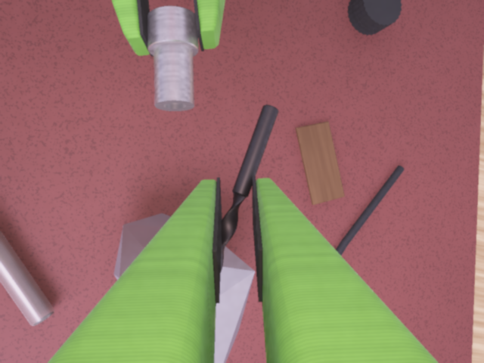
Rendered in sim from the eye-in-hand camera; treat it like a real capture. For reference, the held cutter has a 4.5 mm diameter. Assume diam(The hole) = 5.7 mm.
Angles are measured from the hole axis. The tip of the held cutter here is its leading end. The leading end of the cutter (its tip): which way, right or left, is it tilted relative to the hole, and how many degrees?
Right, 22°

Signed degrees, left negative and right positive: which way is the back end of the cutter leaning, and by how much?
-22°

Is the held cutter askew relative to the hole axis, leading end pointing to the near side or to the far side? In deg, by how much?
near side, 2 degrees

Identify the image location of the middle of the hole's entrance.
(174, 106)

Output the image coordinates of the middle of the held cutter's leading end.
(271, 107)

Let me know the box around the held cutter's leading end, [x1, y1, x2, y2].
[265, 104, 277, 110]

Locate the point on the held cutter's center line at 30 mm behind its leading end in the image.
(232, 214)

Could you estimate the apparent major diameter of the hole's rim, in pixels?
22 px

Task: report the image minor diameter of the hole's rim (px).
6 px

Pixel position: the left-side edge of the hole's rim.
(163, 106)

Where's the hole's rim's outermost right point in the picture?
(185, 105)

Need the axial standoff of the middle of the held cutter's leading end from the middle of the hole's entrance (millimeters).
0.8 mm

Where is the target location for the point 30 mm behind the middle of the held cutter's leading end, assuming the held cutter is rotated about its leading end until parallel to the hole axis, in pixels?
(276, 220)

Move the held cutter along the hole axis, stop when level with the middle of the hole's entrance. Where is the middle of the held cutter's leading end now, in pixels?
(271, 104)

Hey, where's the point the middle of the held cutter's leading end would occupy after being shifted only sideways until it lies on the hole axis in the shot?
(174, 109)

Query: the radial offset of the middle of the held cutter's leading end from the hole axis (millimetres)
25.3 mm
